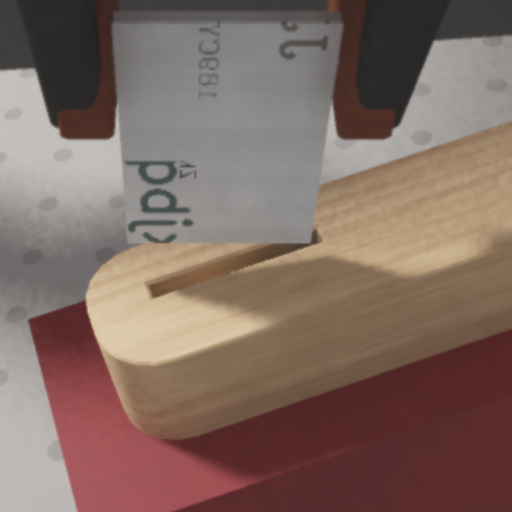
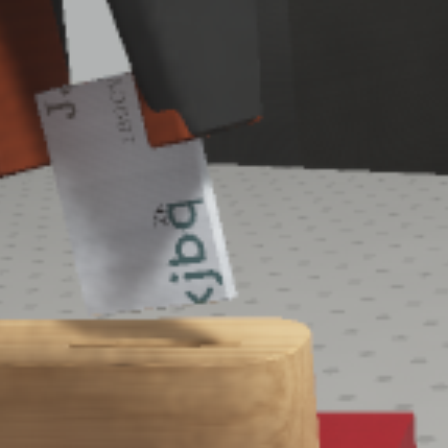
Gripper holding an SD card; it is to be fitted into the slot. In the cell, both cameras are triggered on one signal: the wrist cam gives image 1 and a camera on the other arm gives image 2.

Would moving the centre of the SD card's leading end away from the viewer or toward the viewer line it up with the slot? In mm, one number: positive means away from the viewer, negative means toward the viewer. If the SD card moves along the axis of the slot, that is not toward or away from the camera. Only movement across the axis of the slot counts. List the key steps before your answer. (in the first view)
The first view: lower end at (218,239), slot at (235,261)
The second view: lower end at (160,307), slot at (152,343)
Let g be the gap along the axis, d the offset away from the first view's camera, and s the offset to the right in the first view
s ≈ -1.6 mm
In the first view it looks 3.3 mm out along the axis: 0.7 g + 0.71 d + 0.01 s = 3.3
In the second view it looks 4.8 mm out along the axis: 0.96 g - 0.23 d + 0.14 s = 4.8
Solving: g = 5.1 mm, d = -0.4 mm
=> +0.4

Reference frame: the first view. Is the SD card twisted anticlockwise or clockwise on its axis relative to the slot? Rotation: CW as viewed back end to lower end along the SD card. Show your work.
Across its lower end, its midline runs from (128,239) to (309,239)
Matched to the slot, that would run from (130,257) to (304,220)
So it's rolled about 16° clockwise
=> Clockwise

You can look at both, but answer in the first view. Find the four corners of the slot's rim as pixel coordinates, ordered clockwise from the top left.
(147,283), (316,226), (323,239), (152,296)

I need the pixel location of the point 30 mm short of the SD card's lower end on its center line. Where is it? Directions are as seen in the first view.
(226,33)

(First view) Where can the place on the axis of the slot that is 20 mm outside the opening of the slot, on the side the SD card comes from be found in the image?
(214,144)

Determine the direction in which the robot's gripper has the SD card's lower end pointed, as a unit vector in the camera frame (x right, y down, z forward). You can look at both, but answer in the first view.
[0.00, 0.57, 0.83]

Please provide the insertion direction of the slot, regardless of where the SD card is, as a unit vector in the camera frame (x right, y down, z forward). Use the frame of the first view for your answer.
[0.17, 0.56, 0.81]

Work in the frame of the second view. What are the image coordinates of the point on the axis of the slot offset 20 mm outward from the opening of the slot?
(138,200)

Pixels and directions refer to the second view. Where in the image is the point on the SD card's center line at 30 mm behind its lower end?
(110,91)

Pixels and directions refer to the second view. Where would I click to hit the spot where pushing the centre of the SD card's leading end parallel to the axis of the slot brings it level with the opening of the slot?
(163,343)

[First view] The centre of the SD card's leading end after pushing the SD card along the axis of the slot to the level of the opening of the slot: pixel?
(223,265)

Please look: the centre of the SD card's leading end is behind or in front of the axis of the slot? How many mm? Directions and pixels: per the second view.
In front, 0.5 mm
